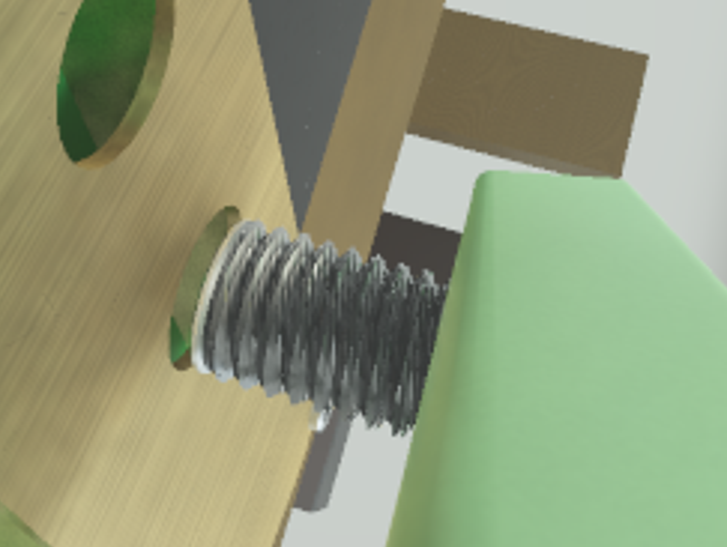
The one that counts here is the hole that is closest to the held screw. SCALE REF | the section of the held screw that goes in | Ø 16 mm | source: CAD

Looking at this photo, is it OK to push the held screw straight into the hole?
Yes. It's lined up and straight, so push it straight in.

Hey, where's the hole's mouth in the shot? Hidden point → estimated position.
[208, 287]

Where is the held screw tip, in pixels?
[222, 293]

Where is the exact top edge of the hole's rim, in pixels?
[235, 206]

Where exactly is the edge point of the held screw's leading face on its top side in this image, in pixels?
[245, 223]

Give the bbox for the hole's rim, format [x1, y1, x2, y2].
[168, 206, 243, 371]

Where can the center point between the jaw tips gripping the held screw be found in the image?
[524, 314]

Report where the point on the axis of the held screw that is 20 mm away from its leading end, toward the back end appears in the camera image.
[414, 352]

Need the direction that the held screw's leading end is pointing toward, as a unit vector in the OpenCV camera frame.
[-0.95, -0.22, 0.23]

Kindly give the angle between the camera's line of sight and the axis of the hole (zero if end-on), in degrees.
72°

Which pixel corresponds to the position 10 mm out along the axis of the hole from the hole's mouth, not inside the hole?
[301, 315]

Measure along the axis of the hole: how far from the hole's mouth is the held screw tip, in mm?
1.7 mm

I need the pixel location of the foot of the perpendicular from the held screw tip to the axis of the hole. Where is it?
[223, 291]

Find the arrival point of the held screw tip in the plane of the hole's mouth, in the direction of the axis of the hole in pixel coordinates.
[207, 288]
